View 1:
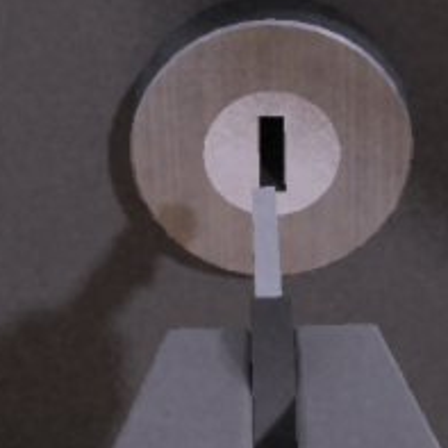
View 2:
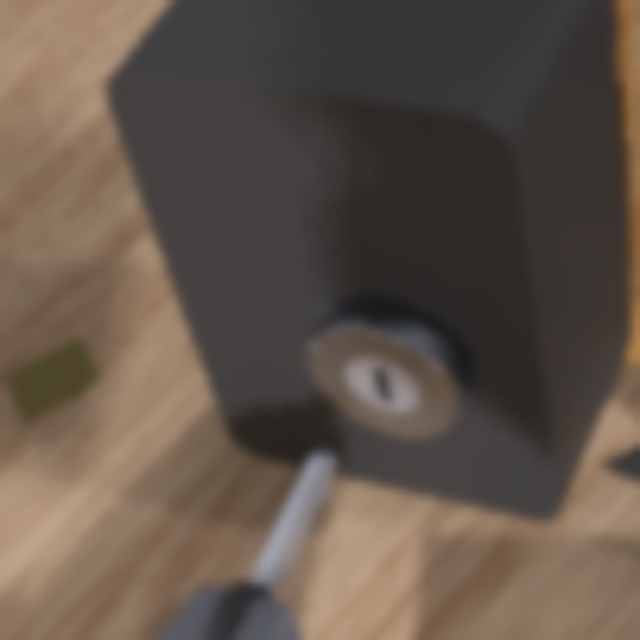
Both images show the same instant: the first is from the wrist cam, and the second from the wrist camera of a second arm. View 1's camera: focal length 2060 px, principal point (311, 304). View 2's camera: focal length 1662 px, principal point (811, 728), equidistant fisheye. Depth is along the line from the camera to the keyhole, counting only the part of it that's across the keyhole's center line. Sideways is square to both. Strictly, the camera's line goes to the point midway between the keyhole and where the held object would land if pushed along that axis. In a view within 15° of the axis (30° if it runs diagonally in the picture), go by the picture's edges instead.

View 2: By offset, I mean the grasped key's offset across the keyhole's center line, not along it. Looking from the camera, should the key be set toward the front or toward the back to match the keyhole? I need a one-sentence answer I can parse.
It should be set toward the back.
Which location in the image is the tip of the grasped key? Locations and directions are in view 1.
(263, 211)
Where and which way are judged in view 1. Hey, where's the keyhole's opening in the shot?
(272, 154)
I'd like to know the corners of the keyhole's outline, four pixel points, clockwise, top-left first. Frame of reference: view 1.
(257, 116), (284, 115), (286, 191), (259, 192)
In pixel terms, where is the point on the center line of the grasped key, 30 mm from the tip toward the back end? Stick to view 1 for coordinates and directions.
(271, 377)
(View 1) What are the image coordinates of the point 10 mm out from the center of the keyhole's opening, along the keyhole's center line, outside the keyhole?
(273, 197)
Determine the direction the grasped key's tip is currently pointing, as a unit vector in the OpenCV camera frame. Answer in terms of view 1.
[-0.04, -0.49, 0.87]
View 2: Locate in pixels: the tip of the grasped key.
(329, 459)
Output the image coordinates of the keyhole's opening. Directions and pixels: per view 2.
(382, 385)
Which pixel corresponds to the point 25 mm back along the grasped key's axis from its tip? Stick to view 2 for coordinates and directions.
(269, 581)
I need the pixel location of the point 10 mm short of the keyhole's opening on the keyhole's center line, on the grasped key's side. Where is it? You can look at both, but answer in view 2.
(359, 428)
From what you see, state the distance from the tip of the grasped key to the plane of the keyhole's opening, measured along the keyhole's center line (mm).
20 mm
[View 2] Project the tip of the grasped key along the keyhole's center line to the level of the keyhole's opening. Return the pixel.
(374, 372)
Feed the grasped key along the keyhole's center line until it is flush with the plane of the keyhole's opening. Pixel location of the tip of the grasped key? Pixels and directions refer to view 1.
(261, 125)
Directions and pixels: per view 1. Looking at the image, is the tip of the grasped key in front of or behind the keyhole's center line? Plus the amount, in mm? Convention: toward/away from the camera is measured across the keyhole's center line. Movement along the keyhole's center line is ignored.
in front, 3 mm
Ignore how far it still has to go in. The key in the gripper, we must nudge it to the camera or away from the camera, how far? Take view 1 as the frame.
Away from the camera, 3 mm.
